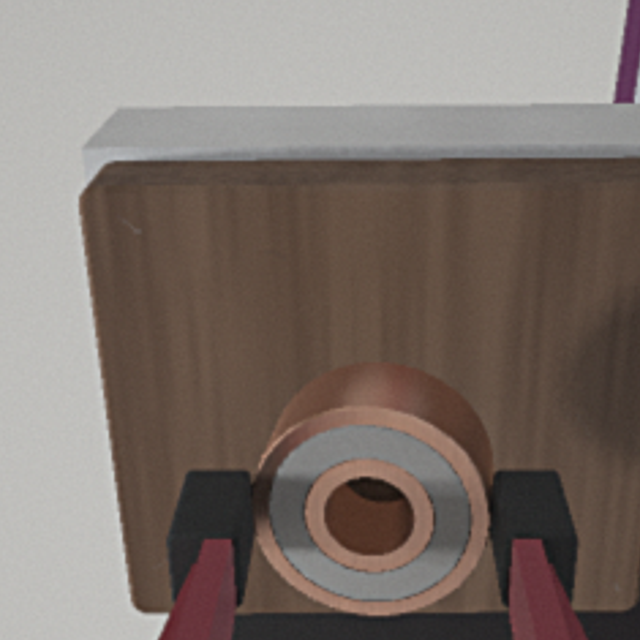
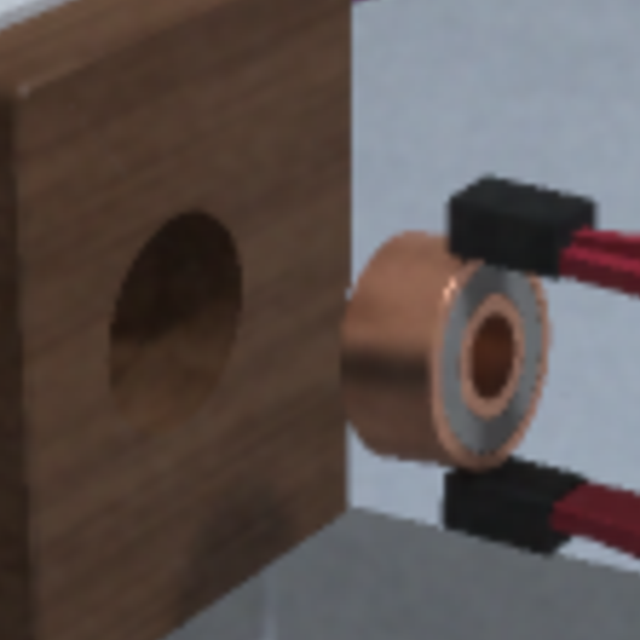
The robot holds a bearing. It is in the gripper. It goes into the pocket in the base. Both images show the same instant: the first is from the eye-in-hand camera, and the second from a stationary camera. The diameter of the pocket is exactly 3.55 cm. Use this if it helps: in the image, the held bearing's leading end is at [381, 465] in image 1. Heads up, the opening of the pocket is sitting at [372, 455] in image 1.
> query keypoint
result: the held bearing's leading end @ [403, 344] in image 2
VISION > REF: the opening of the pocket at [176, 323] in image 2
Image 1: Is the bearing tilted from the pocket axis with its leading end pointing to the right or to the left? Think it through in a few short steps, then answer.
Leading end at [381, 465]
10 mm back along its center line: [373, 497]
If it were straight, that would be at [381, 497]
The difference has a component of 7.9 px to the left
At about 6.68 px/mm, that's 7.9 / 6.68 = 1.2 mm
Its rear end leans asin(1.2 / 10) = 7° that way, so its leading end points to the right
Final answer: Right
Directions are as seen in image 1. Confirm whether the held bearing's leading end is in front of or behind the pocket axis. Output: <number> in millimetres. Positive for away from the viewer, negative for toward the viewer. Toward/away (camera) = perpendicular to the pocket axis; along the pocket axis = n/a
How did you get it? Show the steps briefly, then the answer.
Image 1: leading end at [381, 465], pocket at [372, 455]
Image 2: leading end at [403, 344], pocket at [176, 323]
Let g be the gap along the axis, d the offset away from image 1's camera, and s the offset to the right in image 1
s ≈ 1.4 mm
In image 1 it looks 1.7 mm out along the axis: 0.46 g + 0.89 d - 0.01 s = 1.7
In image 2 it looks 34.2 mm out along the axis: 0.84 g - 0.47 d + 0.25 s = 34.2
Solving: g = 32.1 mm, d = -14.7 mm
Final answer: -14.7
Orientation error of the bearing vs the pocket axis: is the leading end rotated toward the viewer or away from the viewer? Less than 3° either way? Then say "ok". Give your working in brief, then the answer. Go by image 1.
Leading end at [381, 465]
10 mm back along its center line: [373, 497]
If it were straight, that would be at [381, 497]
The difference has a component of 0.1 px toward the viewer
At about 5.81 px/mm, that's 0.1 / 5.81 = 0.0 mm
Its rear end leans asin(0.0 / 10) = 0° that way
Final answer: ok
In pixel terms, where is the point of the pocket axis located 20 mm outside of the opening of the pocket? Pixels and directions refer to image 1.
[372, 508]
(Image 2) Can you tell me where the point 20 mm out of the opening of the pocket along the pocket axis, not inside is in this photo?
[285, 352]
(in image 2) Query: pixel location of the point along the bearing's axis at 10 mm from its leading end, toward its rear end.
[458, 352]
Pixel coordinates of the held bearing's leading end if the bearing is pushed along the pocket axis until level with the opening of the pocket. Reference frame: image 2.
[231, 300]
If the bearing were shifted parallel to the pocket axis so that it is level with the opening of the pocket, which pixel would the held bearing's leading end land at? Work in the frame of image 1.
[380, 382]
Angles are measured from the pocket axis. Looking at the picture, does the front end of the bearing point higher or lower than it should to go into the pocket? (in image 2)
lower
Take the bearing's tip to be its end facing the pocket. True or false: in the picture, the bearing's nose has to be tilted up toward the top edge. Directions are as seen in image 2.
True
